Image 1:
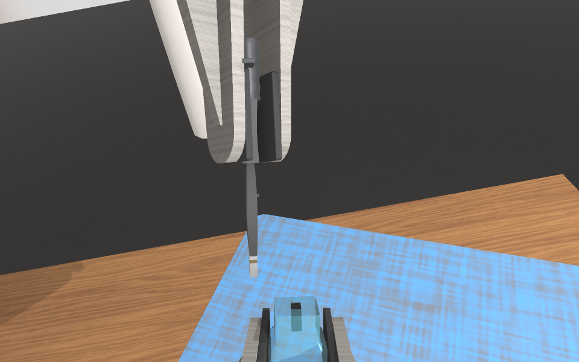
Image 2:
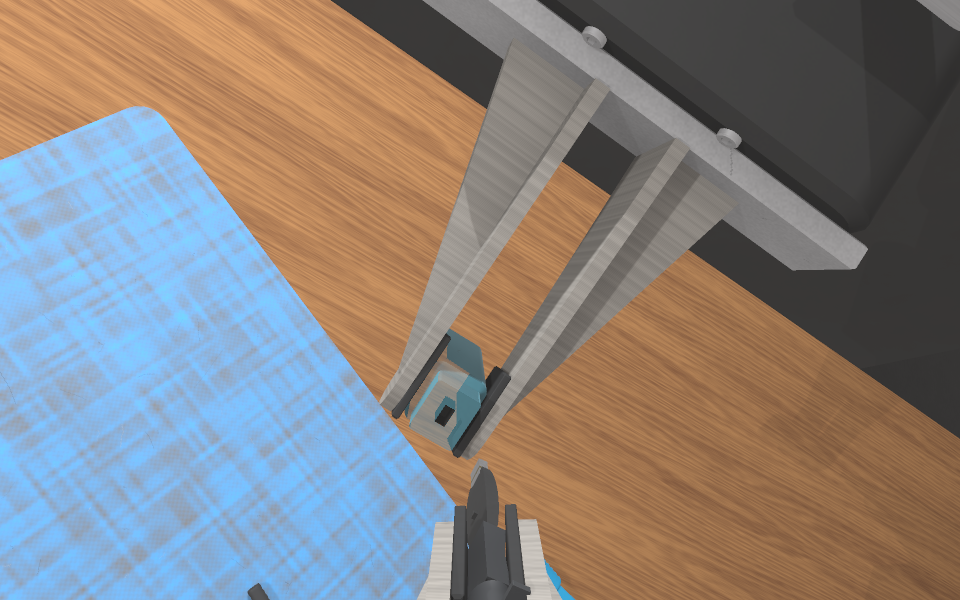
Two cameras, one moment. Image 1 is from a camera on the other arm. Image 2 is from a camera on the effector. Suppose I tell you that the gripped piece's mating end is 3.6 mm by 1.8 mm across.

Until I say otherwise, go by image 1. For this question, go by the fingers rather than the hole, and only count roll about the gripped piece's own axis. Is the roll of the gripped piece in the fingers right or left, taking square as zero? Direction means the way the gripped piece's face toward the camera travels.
left
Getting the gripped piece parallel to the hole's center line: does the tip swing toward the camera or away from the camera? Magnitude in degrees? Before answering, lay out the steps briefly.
If it were straight, the gripped piece would be seen about 73° from end-on
It's seen about 73° from end-on
Its tail end leans 73 - 73 = 0°
Answer: 0 deg
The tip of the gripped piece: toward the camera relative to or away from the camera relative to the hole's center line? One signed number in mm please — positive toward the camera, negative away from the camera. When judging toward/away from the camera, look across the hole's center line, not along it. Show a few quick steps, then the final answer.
Image 1: tip at (253, 275), hole at (295, 305)
Image 2: tip at (478, 467), hole at (444, 415)
Let g be the gap along the axis, d the offset away from image 1's camera, and s the offset to the right in image 1
s ≈ -9.7 mm
In image 1 it looks 7.1 mm out along the axis: 0.93 g + 0.36 d + 0.02 s = 7.1
In image 2 it looks 9.5 mm out along the axis: 0.36 g + 0.82 d - 0.44 s = 9.5
Solving: g = 6.5 mm, d = 3.5 mm
Answer: -3.5
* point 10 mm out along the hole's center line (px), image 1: (294, 263)
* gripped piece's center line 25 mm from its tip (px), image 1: (250, 169)
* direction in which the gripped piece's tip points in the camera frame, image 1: [0.02, 1.00, 0.07]
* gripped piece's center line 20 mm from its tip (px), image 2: (482, 521)
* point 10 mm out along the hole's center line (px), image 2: (443, 436)
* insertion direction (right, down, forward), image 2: [-0.03, -0.20, 0.98]
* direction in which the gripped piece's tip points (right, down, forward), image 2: [-0.03, -0.20, 0.98]
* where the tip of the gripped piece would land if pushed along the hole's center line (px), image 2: (477, 453)
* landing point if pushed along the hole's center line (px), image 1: (254, 302)
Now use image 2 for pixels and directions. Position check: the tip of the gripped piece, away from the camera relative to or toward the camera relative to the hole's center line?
away
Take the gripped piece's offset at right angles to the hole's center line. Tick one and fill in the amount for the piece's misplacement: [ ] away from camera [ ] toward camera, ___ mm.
Away from camera, 8.0 mm
